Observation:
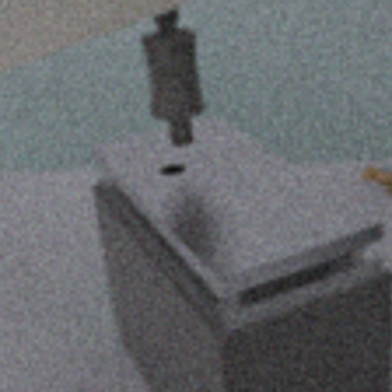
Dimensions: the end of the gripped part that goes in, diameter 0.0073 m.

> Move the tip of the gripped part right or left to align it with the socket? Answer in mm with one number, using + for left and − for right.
+4.2
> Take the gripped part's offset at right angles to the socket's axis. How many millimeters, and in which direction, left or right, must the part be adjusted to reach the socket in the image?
4.2 mm, left
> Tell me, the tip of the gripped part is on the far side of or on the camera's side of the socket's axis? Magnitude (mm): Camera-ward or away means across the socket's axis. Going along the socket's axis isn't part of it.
Unclear from this view: probably between 11.0 mm to the camera's side and 2.0 mm to the far side. I'd look again from closer, or from another side.
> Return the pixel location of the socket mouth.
(172, 169)
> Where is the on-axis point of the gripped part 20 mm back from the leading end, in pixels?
(174, 82)
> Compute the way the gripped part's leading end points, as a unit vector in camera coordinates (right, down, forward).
[0.14, 0.94, 0.31]
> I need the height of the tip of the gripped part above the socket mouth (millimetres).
8.8
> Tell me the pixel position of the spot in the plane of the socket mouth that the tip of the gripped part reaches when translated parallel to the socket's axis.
(185, 167)
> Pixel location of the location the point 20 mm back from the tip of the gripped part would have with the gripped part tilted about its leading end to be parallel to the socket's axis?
(174, 82)
